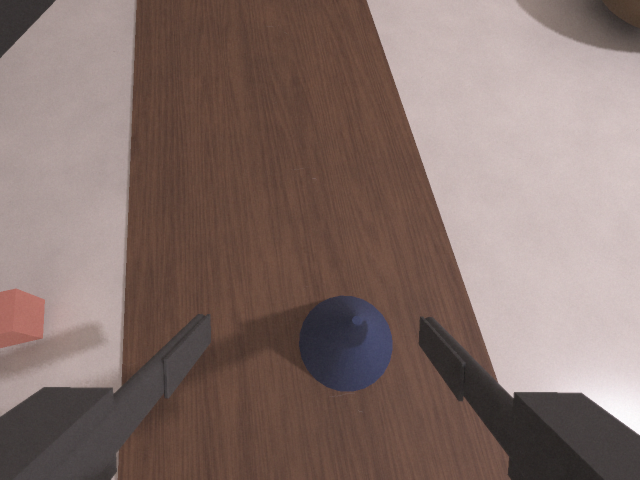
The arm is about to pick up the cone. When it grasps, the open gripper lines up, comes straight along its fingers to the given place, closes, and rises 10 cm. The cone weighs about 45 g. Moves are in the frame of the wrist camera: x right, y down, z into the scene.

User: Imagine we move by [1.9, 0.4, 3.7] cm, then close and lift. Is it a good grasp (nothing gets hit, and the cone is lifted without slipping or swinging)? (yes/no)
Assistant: yes
